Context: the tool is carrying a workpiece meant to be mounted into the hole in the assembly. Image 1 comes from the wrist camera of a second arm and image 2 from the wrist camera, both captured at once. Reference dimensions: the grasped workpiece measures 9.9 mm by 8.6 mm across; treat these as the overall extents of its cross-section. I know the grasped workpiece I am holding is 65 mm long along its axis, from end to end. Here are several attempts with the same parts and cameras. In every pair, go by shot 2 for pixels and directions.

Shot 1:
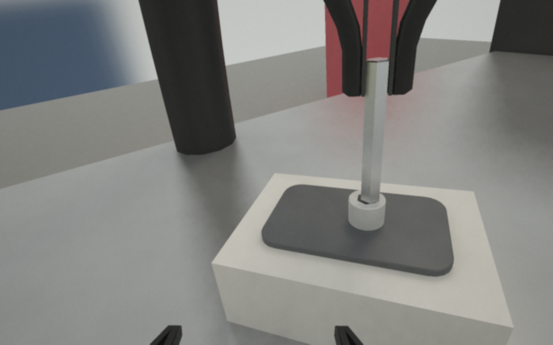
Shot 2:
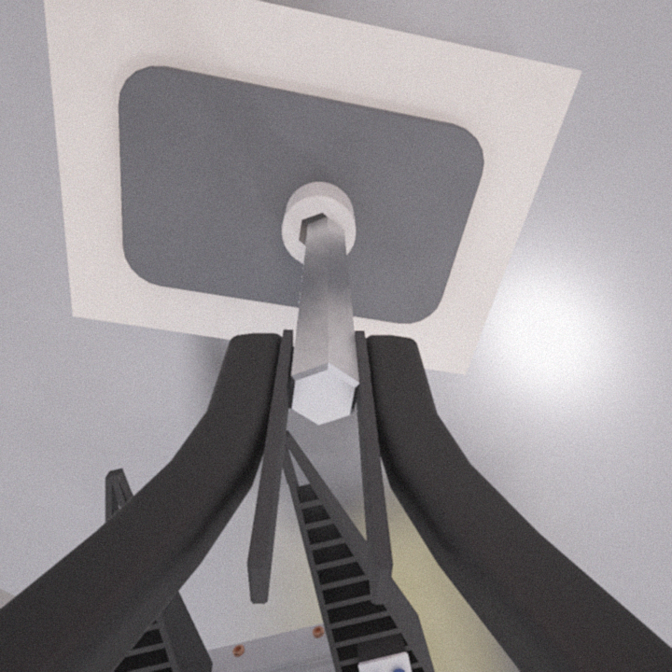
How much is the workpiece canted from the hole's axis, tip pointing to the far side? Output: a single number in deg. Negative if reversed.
2
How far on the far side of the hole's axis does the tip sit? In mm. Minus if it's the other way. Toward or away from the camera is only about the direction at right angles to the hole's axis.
0.5
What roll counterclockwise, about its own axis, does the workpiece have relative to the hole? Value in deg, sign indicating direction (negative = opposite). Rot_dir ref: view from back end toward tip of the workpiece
2
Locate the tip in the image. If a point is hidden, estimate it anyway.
(324, 236)
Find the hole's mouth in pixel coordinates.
(318, 233)
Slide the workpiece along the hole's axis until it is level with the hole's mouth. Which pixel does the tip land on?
(324, 235)
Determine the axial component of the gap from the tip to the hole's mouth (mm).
0.3 mm

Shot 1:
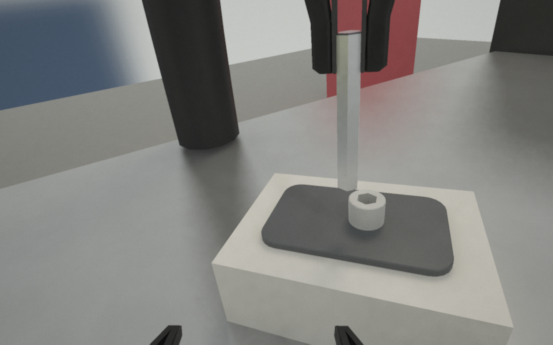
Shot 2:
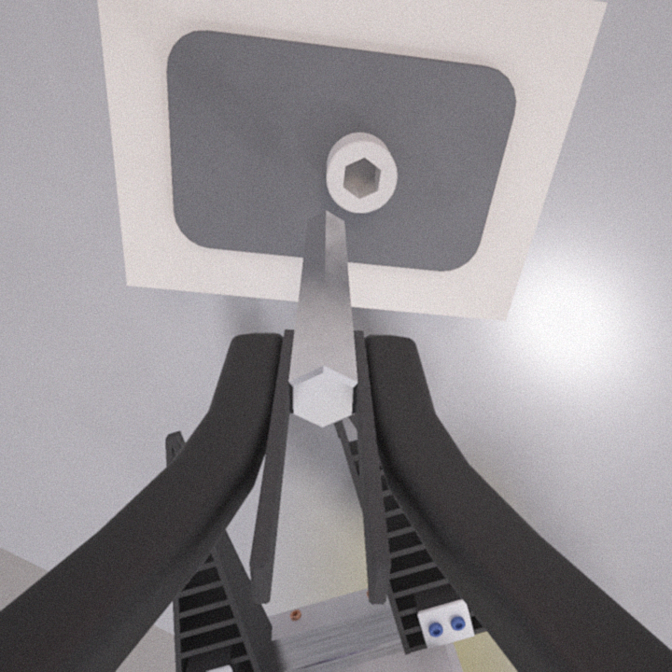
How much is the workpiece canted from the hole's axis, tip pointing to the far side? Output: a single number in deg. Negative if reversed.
0
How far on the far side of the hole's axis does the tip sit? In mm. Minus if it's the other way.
8.0
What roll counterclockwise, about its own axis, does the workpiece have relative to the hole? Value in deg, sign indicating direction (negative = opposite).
5
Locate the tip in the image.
(325, 230)
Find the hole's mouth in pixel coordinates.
(361, 178)
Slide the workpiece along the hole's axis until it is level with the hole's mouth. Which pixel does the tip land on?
(326, 214)
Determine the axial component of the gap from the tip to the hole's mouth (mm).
12.4 mm

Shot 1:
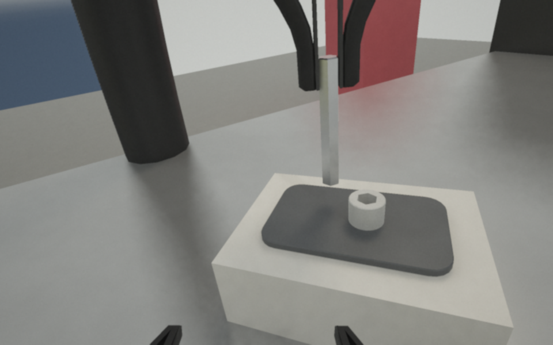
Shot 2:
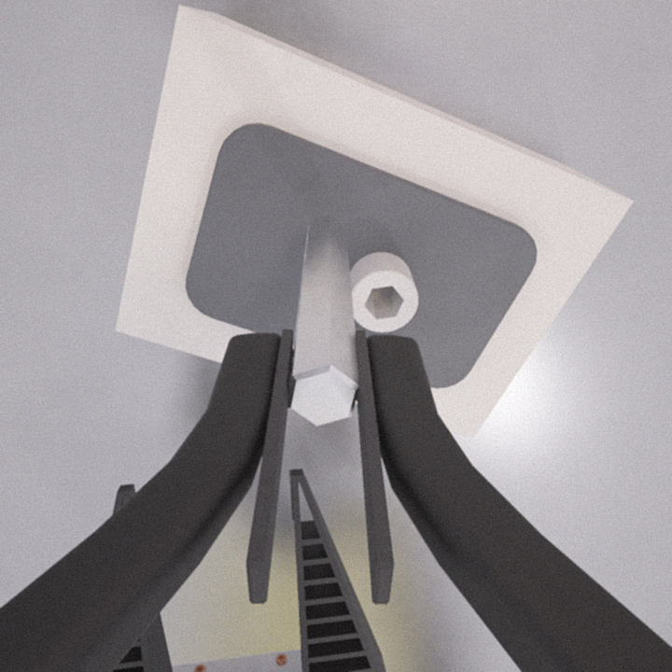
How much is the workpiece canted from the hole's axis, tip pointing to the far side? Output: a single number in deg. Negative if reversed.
1
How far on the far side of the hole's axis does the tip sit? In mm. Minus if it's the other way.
-20.1
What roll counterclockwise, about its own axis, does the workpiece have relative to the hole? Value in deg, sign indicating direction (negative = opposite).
9
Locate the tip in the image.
(325, 233)
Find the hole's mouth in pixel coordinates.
(384, 303)
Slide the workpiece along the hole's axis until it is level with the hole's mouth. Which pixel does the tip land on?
(325, 233)
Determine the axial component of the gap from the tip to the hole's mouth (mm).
0.2 mm

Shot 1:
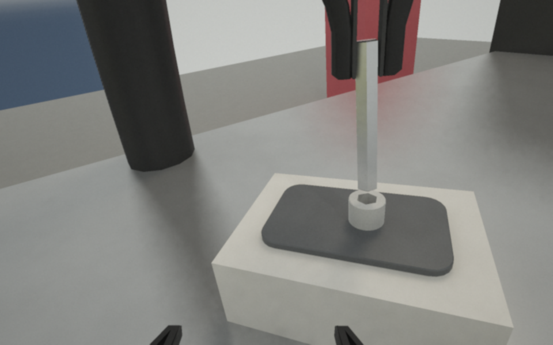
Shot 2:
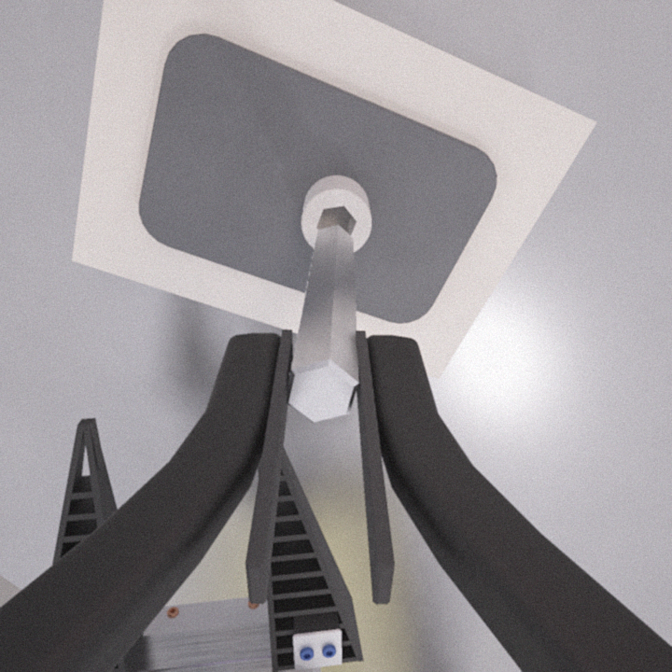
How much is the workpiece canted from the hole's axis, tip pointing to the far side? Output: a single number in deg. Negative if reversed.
5
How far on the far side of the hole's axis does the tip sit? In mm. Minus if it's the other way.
1.9
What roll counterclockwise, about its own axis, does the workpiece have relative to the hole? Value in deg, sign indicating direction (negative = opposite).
8
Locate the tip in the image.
(333, 243)
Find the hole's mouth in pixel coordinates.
(336, 224)
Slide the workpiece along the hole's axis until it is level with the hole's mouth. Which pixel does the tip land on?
(333, 231)
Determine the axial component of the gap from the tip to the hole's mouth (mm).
7.8 mm
